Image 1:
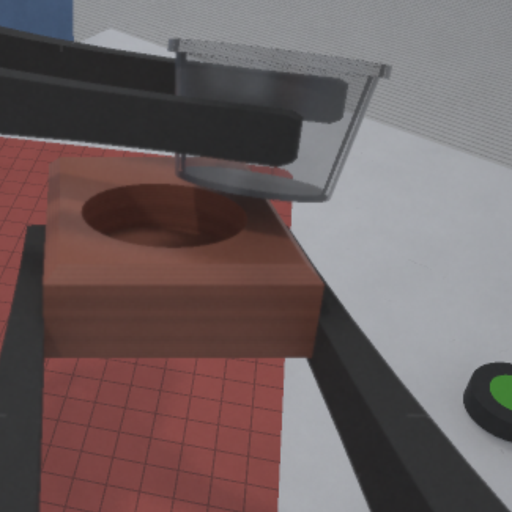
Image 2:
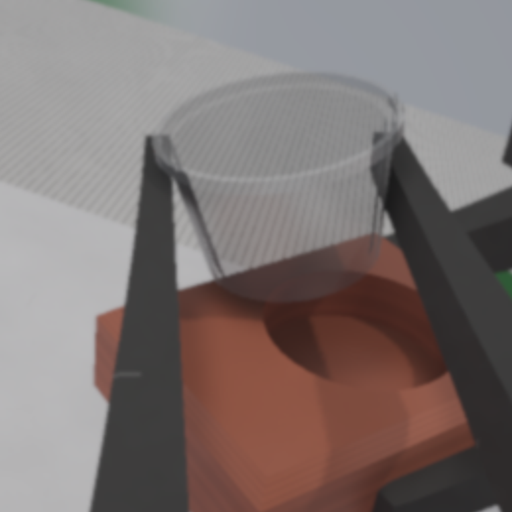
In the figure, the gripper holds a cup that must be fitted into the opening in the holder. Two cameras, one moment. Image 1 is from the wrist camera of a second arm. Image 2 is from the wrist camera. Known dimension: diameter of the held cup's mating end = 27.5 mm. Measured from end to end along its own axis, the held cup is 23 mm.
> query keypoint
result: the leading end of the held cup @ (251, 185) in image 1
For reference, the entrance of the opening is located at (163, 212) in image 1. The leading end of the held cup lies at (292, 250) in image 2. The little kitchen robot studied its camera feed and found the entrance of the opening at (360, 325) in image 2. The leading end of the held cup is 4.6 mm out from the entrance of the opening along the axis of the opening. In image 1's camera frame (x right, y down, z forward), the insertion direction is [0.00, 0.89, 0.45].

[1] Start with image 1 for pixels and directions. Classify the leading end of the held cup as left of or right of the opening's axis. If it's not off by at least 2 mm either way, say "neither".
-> right

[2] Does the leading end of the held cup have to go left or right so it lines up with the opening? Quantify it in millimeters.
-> left, 15.0 mm

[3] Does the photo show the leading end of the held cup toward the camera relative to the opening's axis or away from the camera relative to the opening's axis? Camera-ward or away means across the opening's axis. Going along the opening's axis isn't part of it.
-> away

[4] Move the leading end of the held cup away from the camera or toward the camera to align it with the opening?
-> toward

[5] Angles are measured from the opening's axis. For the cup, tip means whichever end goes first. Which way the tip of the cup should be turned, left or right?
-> It should be turned to the right.

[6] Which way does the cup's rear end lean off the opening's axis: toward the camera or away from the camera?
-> away

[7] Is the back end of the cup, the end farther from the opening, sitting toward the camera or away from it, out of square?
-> Away from it

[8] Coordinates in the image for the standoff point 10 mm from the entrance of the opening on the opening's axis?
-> (166, 159)

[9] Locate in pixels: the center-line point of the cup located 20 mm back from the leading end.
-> (273, 71)

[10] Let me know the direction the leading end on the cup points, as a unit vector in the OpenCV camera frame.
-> [-0.13, 0.96, 0.26]

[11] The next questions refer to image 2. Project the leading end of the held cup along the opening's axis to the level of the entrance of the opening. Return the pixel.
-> (288, 274)

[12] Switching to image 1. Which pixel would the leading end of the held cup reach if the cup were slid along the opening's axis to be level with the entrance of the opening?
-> (248, 209)

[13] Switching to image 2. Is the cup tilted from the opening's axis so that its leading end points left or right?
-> right

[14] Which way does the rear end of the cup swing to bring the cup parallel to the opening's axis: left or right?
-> right
